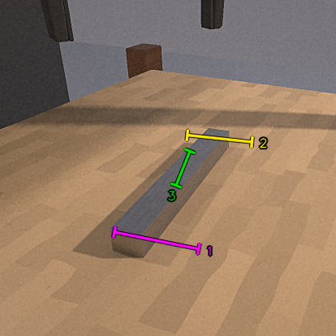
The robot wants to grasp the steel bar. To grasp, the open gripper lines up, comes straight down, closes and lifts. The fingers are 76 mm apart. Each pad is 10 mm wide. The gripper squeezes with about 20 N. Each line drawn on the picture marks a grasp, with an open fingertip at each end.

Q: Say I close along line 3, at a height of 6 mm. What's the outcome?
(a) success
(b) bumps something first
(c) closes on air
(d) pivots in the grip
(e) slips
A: b
